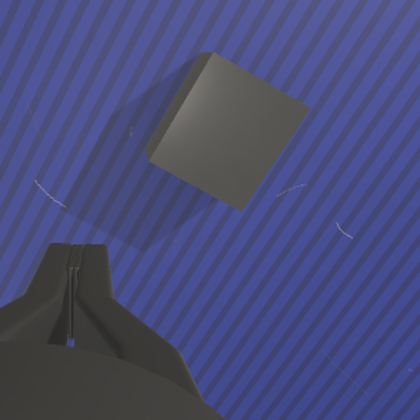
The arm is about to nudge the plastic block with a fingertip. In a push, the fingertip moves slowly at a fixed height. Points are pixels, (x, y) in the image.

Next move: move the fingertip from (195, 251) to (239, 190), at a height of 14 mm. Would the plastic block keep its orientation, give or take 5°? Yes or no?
No
